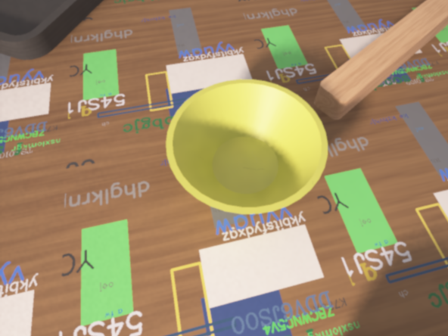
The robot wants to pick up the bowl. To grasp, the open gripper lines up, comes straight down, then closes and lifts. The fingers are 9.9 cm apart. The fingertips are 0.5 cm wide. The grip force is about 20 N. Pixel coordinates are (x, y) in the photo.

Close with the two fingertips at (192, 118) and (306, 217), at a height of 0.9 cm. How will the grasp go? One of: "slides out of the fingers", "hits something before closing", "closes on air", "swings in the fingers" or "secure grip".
secure grip
